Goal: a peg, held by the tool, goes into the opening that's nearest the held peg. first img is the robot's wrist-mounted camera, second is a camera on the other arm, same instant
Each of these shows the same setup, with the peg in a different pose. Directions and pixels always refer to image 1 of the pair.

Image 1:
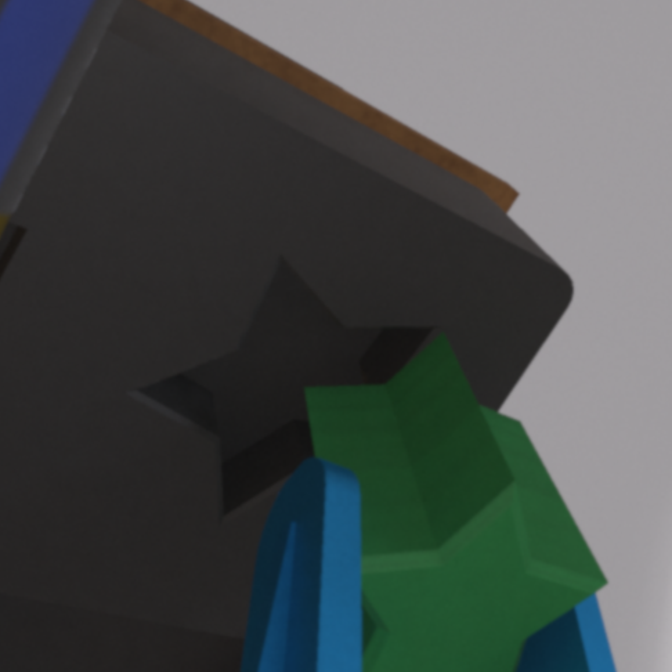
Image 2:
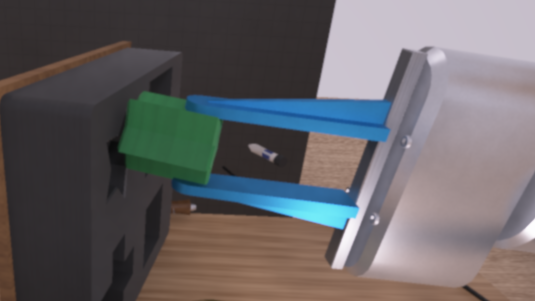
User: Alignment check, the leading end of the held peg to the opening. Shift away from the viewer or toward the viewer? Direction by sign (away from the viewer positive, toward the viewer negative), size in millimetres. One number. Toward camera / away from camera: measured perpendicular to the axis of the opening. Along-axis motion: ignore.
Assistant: -9.7

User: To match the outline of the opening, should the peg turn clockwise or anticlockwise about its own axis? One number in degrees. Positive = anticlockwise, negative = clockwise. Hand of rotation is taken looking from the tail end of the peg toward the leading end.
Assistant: 21

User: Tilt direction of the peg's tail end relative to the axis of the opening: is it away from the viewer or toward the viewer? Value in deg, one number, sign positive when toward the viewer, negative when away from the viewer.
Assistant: 3

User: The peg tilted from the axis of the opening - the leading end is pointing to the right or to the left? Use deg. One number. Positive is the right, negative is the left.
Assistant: 5
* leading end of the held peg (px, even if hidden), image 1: (404, 431)
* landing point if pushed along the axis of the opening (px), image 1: (396, 415)
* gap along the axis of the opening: 4.3 mm

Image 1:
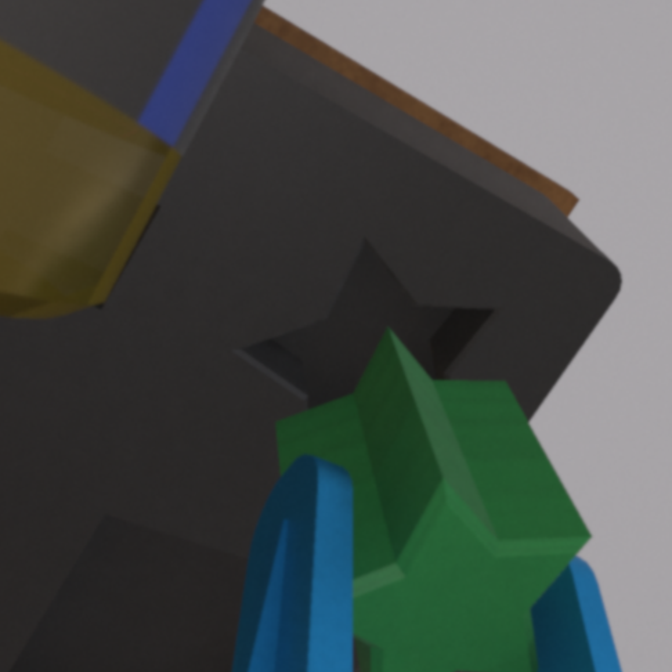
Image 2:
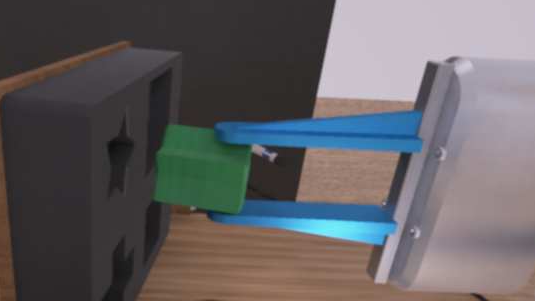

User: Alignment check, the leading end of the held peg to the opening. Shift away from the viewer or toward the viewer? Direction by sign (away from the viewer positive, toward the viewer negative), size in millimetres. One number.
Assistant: 0.0

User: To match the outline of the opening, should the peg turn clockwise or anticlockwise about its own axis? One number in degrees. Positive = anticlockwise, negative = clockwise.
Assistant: 0

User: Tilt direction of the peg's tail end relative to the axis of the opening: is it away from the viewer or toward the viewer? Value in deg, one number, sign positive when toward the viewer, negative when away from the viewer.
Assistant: 0

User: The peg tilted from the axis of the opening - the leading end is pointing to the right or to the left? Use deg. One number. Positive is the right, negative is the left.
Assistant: 0
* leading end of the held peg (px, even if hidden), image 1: (395, 427)
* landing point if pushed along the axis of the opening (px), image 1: (376, 367)
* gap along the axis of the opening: 17.9 mm

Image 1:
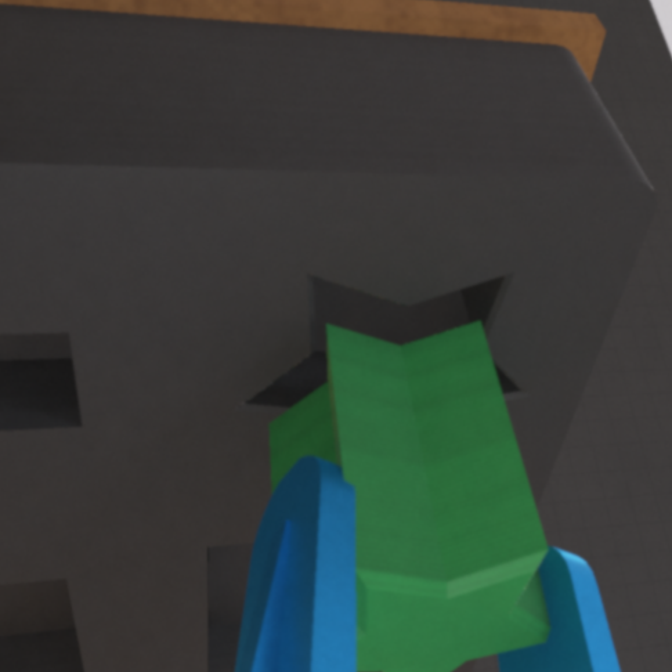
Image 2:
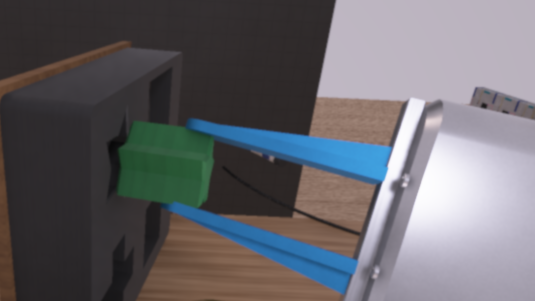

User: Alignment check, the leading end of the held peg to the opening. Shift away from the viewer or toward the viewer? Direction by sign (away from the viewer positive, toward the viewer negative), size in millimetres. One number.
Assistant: -1.1

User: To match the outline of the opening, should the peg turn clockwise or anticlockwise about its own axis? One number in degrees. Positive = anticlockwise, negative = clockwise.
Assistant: 0

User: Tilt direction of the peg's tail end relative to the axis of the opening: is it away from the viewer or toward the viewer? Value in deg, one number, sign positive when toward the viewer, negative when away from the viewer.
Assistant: 0

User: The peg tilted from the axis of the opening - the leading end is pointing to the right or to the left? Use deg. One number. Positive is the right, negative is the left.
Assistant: 0
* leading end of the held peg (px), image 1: (390, 386)
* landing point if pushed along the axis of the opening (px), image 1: (388, 376)
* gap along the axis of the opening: 1.9 mm
